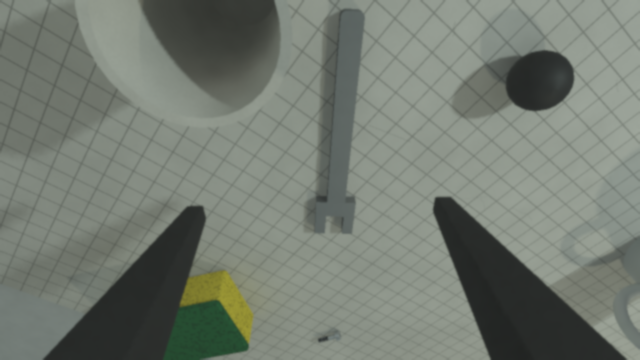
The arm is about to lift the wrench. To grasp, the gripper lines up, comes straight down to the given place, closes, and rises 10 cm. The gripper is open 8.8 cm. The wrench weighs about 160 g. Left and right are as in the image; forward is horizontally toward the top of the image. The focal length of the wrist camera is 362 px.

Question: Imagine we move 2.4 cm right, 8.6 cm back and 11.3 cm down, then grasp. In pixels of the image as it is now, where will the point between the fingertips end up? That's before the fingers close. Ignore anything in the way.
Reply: (346, 203)

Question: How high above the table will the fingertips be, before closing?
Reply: 0.4 cm

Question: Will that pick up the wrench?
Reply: Yes

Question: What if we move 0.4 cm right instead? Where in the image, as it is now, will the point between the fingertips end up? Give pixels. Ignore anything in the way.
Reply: (329, 207)

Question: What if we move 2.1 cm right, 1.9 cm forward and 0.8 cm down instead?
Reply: (374, 153)

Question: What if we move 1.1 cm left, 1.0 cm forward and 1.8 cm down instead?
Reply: (290, 161)

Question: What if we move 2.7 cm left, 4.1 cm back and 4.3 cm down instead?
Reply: (267, 218)
